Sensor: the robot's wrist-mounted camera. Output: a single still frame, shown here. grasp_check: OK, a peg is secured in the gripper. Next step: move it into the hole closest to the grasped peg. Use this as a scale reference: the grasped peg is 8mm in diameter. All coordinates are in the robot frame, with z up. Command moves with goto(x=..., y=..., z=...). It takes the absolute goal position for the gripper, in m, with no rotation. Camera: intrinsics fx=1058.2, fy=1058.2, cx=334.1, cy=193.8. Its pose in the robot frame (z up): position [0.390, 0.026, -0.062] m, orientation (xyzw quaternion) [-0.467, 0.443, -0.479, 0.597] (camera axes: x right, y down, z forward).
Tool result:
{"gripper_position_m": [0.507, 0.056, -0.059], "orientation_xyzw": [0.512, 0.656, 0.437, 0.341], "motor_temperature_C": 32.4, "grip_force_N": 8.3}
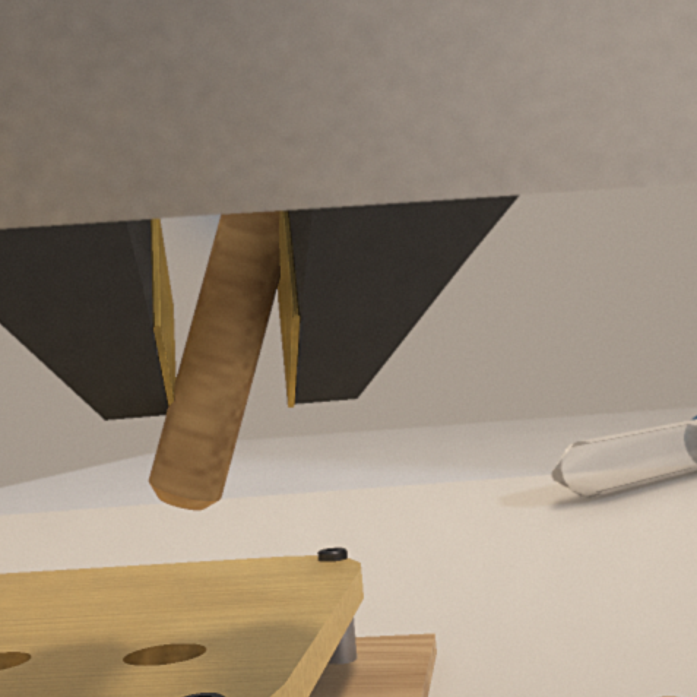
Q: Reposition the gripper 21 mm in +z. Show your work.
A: Now at [0.507, 0.056, -0.059]
Move by [0.000, 0.000, 0.021]
x: 0.507 + 0.000 = 0.507
y: 0.056 + 0.000 = 0.056
z: -0.059 + 0.021 = -0.038
Answer: goto(x=0.507, y=0.056, z=-0.038)
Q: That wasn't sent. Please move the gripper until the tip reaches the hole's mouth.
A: goto(x=0.509, y=0.059, z=-0.075)
